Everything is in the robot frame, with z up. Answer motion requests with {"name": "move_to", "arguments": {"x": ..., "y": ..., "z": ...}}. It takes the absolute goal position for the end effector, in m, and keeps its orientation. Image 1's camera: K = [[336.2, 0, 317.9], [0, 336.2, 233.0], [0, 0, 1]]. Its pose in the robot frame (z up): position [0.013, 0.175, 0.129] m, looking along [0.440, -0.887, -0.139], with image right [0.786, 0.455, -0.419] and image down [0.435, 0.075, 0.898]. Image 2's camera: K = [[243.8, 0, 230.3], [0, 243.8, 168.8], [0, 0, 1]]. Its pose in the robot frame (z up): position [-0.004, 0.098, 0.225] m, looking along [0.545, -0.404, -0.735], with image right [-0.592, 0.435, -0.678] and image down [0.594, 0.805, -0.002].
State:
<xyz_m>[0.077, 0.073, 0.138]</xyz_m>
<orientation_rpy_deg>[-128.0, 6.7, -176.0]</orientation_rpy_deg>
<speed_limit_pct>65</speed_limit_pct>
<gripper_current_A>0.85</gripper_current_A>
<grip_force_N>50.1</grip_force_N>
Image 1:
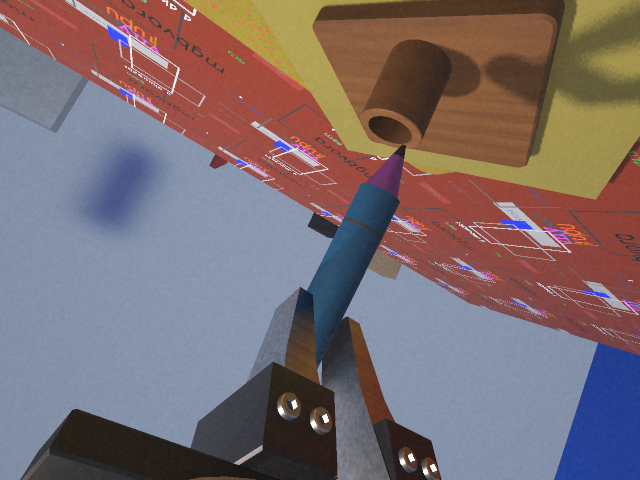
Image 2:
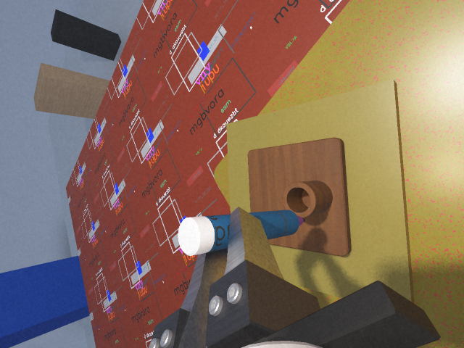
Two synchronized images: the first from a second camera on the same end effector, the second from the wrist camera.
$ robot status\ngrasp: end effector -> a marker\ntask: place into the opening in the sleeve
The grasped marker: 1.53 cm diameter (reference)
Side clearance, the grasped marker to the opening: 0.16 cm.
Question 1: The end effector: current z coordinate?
0.138
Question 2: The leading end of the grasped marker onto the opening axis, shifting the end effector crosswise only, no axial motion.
{"name": "move_to", "arguments": {"x": 0.078, "y": 0.058, "z": 0.138}}
